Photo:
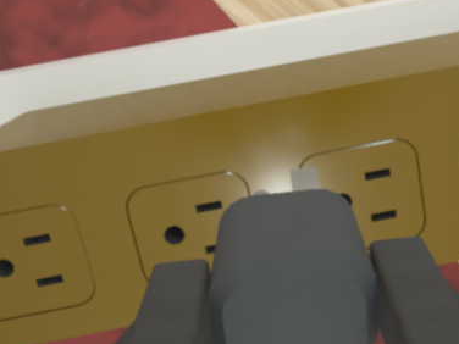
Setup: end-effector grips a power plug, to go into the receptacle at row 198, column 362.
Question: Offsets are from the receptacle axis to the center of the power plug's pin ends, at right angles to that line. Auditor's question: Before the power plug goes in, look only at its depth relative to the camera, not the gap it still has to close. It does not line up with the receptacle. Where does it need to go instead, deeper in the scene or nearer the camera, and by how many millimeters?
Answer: Deeper in the scene, 12.4 mm

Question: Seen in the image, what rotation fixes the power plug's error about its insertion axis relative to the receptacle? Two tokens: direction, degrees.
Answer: anticlockwise 5

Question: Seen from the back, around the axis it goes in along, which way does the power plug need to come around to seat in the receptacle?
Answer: Counterclockwise

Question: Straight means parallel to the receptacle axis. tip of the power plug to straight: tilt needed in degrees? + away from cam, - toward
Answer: +3°

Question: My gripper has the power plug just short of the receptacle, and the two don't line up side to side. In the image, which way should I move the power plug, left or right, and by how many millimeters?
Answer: Right, 19.7 mm

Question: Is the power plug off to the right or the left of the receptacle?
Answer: It's off to the left.
